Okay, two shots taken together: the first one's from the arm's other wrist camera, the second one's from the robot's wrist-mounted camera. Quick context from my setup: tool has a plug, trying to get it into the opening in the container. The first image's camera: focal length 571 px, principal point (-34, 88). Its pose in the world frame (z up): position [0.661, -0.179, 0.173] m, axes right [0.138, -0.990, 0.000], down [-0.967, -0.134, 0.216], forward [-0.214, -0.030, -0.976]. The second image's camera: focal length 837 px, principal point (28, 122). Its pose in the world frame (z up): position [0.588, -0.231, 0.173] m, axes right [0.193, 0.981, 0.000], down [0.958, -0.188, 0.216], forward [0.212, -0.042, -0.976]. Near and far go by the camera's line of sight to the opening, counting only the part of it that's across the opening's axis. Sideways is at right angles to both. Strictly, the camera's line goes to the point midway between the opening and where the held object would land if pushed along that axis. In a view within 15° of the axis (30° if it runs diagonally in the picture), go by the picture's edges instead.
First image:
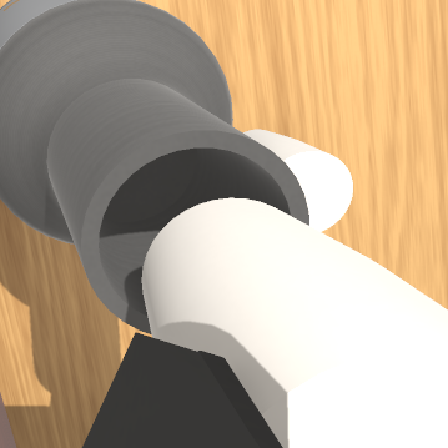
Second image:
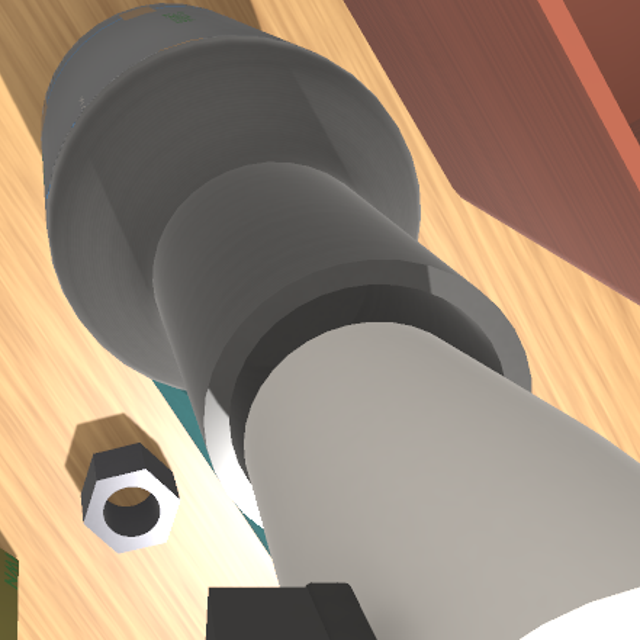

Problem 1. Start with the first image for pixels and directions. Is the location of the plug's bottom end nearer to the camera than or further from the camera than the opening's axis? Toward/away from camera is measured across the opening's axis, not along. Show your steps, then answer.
The first image: leading end at (227, 277), opening at (195, 239)
The second image: leading end at (364, 435), opening at (367, 413)
Let g be the gap along the axis, d the offset away from the first image's camera, and s the offset to the right in the first image
s ≈ 0.1 mm
In the first image it looks 5.2 mm out along the axis: 0.56 g + 0.83 d = 5.2
In the second image it looks 1.2 mm out along the axis: 0.61 g - 0.73 d + 0.31 s = 1.2
Solving: g = 5.2 mm, d = 2.8 mm
Answer: further
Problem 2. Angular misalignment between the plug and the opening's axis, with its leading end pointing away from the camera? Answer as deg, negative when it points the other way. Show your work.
If it were straight, the plug would be seen about 38° from end-on
It's seen about 36° from end-on
Its tail end leans 38 - 36 = 2° nearer to the camera, so its leading end points further from the camera
Answer: 2
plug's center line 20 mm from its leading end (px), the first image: (328, 411)
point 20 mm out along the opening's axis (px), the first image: (285, 348)
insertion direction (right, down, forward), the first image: [0.00, -0.22, 0.98]
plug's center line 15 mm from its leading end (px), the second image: (474, 579)
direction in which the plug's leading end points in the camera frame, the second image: [-0.05, -0.21, 0.98]
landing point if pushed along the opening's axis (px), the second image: (340, 399)
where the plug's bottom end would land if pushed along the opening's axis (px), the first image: (208, 254)
